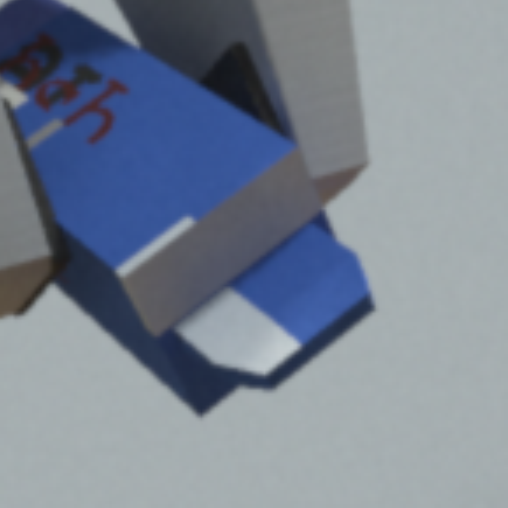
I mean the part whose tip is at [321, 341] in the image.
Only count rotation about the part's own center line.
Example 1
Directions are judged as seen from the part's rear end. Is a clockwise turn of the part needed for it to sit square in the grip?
no
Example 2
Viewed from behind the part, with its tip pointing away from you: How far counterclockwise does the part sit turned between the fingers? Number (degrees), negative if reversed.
-24
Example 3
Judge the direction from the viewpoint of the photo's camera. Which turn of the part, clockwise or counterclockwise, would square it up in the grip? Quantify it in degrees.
24° clockwise
